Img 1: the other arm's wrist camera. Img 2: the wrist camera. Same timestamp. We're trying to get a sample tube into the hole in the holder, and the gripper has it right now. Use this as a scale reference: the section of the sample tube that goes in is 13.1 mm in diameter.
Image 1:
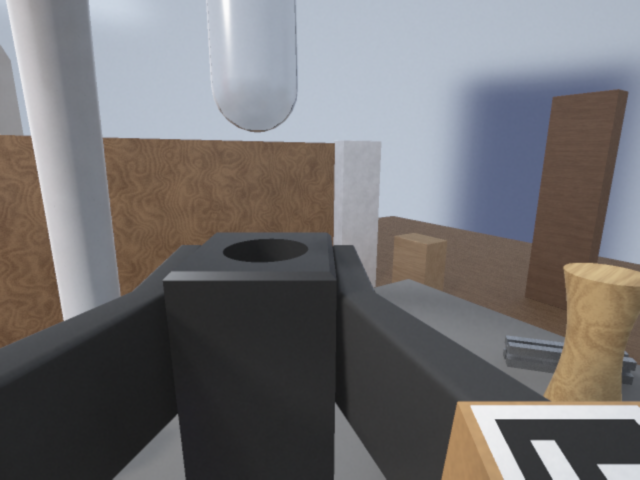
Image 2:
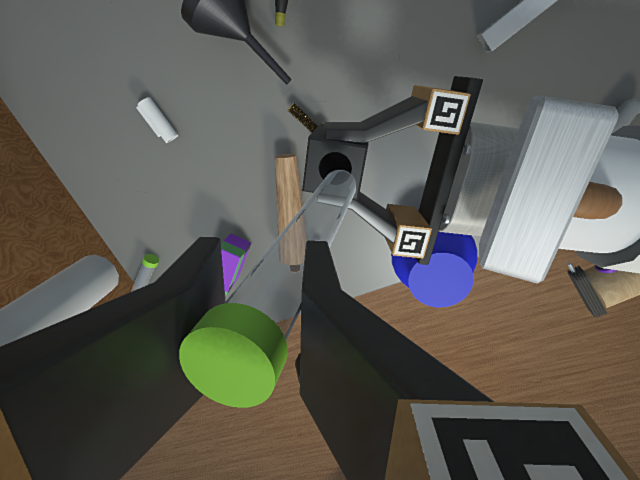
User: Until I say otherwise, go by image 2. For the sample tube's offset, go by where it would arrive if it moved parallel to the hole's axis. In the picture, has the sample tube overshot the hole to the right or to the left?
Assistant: It has overshot to the right.
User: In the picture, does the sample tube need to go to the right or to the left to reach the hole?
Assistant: It needs to go to the left.
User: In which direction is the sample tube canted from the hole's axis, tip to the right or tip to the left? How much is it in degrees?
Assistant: right, 5.7°
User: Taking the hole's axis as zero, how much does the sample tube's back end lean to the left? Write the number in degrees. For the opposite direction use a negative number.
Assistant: 5.7
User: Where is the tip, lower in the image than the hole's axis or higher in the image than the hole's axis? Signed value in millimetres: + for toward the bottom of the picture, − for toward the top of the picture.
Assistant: 0.6
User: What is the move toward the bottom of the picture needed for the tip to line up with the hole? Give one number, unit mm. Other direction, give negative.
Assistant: -0.6
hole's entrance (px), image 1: [266, 249]
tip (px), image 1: [257, 131]
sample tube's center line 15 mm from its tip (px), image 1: [253, 27]
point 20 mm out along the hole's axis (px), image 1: [261, 135]
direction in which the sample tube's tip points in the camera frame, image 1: [0.01, 0.99, 0.16]
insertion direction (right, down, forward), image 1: [0.00, 0.97, 0.25]
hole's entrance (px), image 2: [335, 168]
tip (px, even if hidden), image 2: [342, 182]
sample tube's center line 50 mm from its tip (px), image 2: [313, 228]
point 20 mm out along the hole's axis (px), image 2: [331, 180]
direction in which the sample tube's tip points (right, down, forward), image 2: [0.22, -0.41, 0.89]
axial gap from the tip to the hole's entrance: 20.6 mm
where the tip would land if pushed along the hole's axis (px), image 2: [345, 170]
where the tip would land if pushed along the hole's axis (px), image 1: [262, 257]
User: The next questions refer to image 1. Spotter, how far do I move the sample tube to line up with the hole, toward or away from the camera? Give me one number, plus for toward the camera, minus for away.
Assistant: -4.7 mm
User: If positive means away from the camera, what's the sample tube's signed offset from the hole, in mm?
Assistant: -4.7 mm
